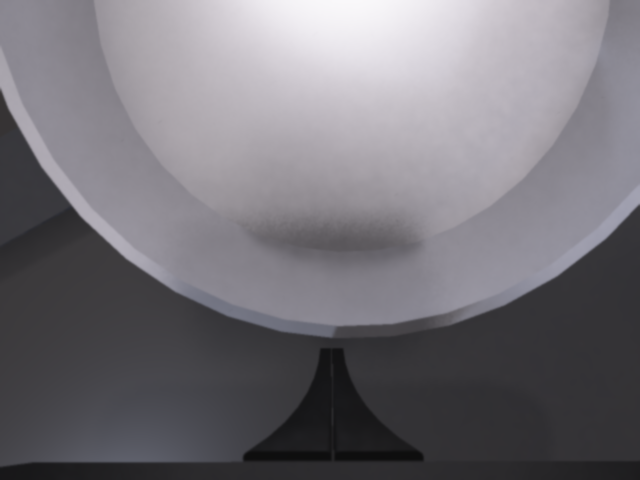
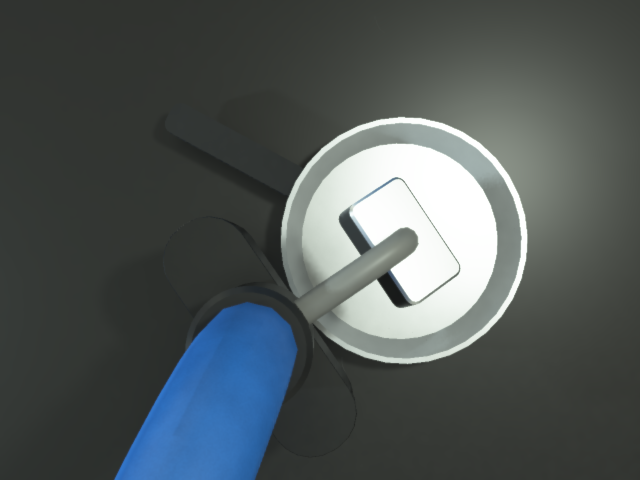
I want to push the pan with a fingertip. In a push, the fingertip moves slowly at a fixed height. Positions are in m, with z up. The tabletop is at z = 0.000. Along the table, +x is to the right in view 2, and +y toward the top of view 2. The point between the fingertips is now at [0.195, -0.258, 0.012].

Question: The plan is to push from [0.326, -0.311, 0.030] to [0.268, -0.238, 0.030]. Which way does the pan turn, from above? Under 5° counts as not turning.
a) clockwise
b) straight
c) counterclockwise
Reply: a
